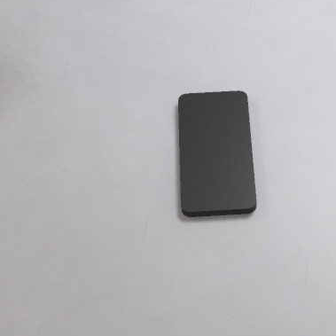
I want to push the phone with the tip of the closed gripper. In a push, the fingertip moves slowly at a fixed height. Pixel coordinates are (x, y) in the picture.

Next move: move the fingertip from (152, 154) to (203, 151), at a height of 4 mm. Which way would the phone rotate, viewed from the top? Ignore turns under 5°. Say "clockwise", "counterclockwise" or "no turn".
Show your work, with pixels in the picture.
In the picture, it goes mostly right.
The center of mass is at (215, 151).
The push's line passes through the center of mass.
Pushing right, through the center of mass, slides it with almost no turn.
Answer: no turn
